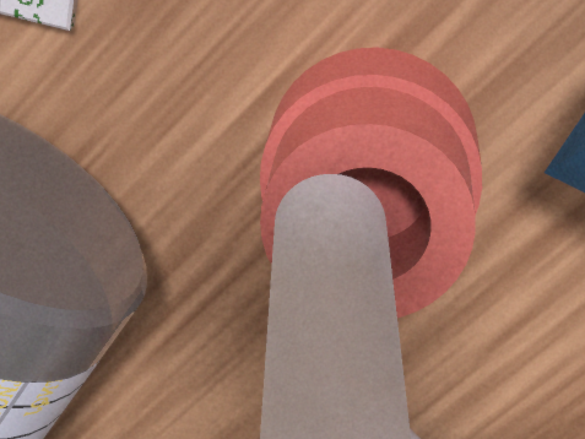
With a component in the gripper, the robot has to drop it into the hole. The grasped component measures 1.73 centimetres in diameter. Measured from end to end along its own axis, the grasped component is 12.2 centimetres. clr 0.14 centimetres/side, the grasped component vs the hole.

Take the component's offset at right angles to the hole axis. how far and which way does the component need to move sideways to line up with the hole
5.8 mm right
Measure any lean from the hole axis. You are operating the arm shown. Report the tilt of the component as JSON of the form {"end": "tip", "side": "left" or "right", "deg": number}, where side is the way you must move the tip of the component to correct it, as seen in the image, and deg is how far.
{"end": "tip", "side": "right", "deg": 4}
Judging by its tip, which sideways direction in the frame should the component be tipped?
Right
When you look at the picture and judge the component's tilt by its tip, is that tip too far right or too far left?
The tip is too far left.
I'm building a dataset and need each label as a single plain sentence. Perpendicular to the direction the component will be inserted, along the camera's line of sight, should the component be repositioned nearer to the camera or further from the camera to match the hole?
It should be repositioned further from the camera.
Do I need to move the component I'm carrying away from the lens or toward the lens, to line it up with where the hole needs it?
I need to move it away from the lens.
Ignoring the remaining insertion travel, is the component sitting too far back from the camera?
No.
